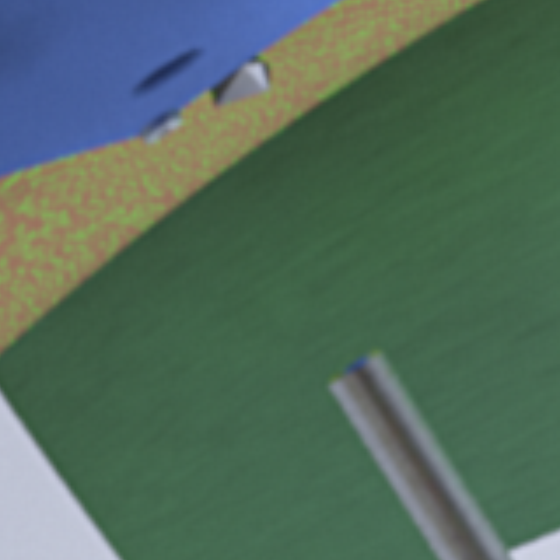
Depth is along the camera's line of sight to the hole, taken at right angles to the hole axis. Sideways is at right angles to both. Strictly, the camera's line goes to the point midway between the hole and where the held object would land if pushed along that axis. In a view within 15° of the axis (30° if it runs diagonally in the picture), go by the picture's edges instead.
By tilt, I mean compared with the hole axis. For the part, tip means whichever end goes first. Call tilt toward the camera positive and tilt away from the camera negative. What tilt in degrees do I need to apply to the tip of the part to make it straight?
+5.8°
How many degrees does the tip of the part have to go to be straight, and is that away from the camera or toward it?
5.8°, toward the camera
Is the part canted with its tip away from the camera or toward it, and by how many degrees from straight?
Tip away from the camera, 5.8°
